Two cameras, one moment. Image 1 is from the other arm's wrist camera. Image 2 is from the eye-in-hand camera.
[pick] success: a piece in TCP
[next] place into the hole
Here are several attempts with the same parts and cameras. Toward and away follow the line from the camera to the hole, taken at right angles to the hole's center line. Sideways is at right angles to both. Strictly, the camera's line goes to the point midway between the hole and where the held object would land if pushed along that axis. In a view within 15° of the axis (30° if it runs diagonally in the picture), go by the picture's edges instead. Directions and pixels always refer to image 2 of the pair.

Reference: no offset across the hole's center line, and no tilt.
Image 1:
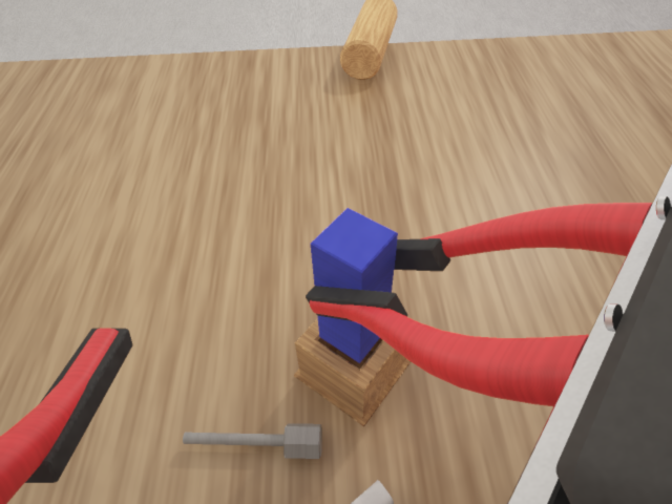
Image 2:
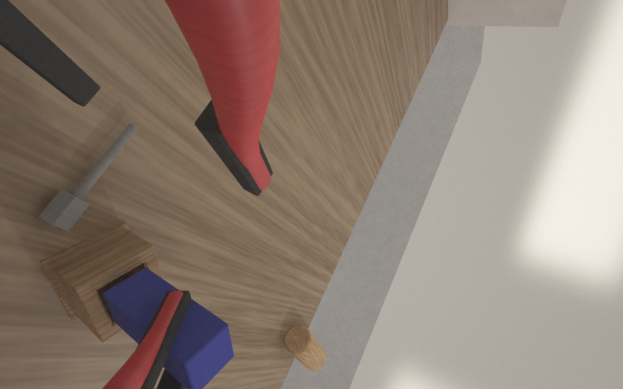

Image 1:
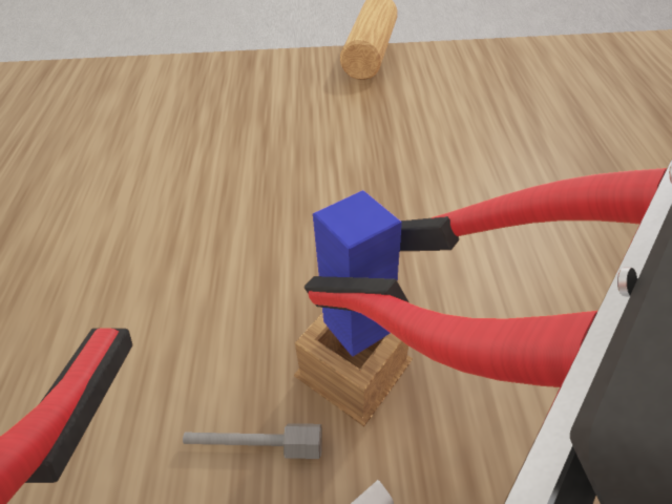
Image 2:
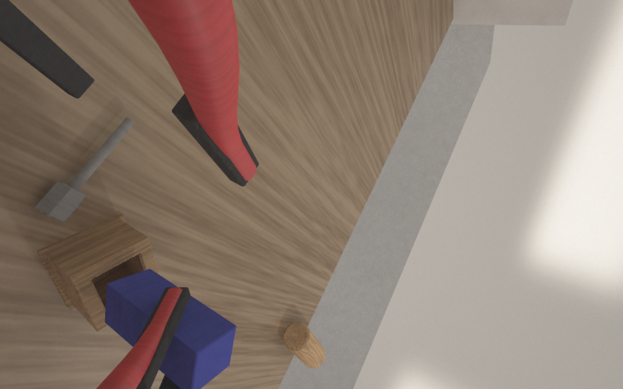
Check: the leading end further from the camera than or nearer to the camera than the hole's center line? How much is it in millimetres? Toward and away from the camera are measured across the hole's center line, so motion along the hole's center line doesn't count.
0.6 mm nearer
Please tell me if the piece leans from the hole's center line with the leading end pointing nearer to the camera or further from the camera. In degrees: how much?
4° nearer
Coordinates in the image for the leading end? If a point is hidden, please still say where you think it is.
[127, 293]
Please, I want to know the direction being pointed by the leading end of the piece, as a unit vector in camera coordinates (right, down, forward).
[-0.84, -0.31, 0.44]
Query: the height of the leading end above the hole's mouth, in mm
7.8
